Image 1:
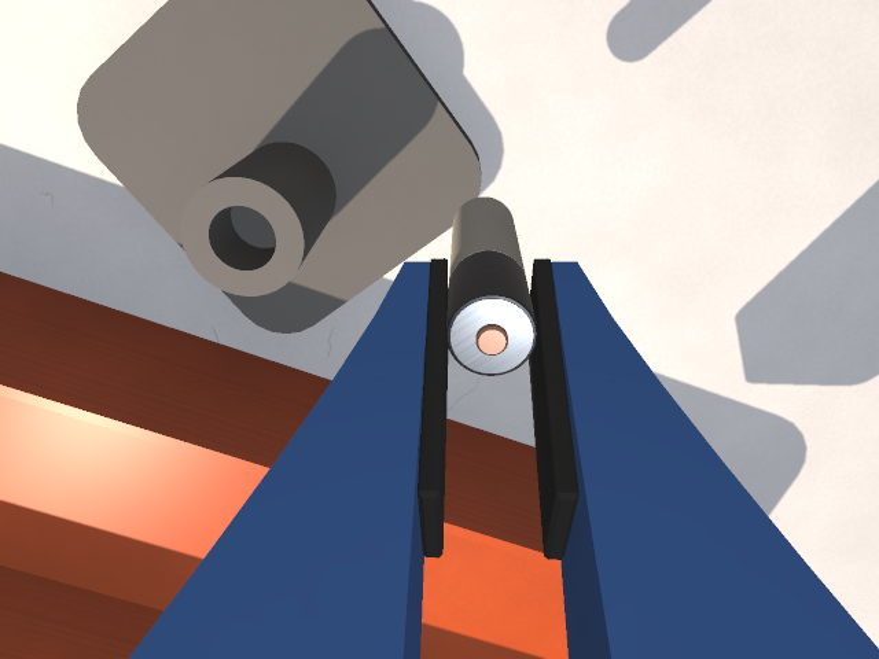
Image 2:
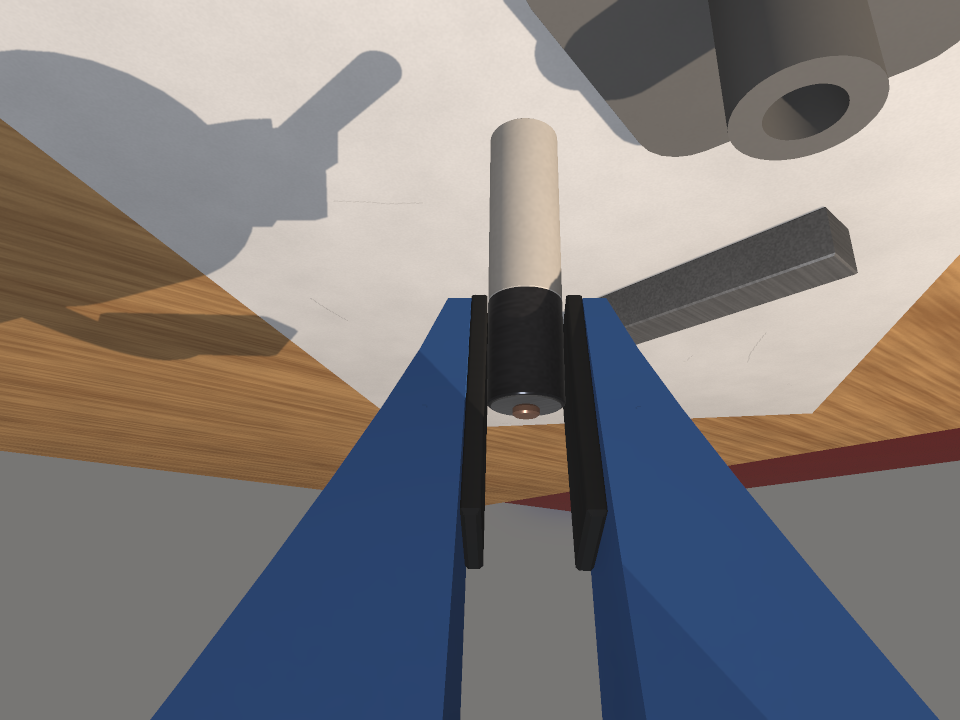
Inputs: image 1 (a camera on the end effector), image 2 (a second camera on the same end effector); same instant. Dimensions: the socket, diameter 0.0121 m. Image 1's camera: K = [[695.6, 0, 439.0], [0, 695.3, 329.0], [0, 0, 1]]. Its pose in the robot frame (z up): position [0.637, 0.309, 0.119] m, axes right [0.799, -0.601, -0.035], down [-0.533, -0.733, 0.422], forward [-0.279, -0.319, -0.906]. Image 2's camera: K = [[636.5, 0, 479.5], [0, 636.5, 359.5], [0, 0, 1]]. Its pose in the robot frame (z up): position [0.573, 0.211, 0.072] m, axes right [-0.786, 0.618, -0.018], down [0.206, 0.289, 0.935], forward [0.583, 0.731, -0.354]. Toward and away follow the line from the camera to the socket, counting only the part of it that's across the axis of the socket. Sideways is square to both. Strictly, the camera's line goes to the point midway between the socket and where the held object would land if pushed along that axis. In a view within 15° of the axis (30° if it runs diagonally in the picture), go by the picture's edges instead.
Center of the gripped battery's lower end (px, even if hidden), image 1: [483, 226]
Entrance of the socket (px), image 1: [242, 238]
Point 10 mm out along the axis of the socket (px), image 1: [224, 257]
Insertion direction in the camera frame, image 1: [0.03, -0.42, 0.91]
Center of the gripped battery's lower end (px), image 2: [523, 139]
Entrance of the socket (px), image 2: [804, 113]
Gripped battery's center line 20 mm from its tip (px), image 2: [524, 250]
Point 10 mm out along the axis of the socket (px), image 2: [815, 167]
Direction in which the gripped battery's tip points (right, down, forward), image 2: [0.02, -0.94, 0.35]
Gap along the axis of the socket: 2.1 mm
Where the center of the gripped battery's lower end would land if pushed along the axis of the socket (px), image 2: [523, 129]
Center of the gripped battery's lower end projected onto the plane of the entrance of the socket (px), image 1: [483, 222]
